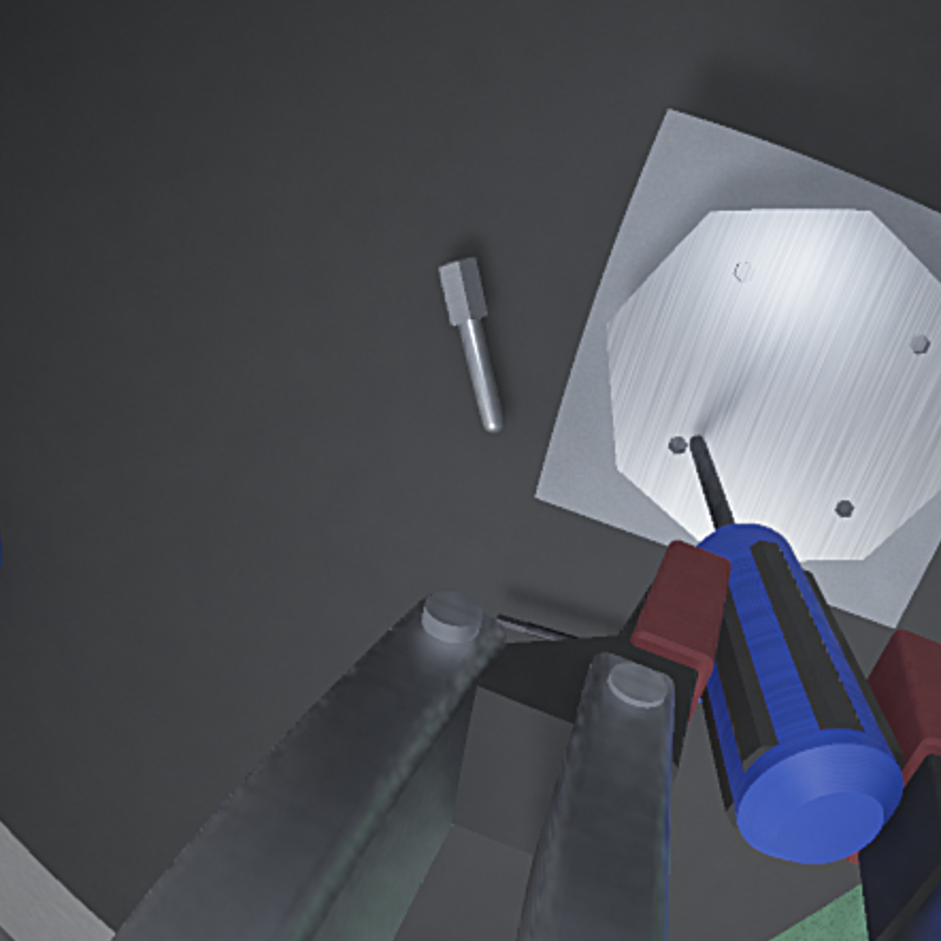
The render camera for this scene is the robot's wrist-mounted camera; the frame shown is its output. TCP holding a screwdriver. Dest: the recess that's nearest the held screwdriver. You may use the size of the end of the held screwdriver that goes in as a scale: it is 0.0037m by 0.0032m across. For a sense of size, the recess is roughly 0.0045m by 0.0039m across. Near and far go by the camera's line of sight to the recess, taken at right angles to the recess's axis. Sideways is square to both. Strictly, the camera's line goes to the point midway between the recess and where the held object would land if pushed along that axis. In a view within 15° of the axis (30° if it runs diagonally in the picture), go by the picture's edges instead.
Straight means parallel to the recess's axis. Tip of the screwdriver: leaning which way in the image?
Left
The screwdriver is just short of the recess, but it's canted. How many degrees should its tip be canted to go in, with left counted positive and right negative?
-15°
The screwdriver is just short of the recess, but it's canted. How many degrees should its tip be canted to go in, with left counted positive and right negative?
-15°
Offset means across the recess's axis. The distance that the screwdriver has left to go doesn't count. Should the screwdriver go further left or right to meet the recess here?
left
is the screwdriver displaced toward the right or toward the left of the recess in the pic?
toward the right
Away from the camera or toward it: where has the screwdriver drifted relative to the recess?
Toward it
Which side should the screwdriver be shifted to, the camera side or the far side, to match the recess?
The far side, 3 mm.
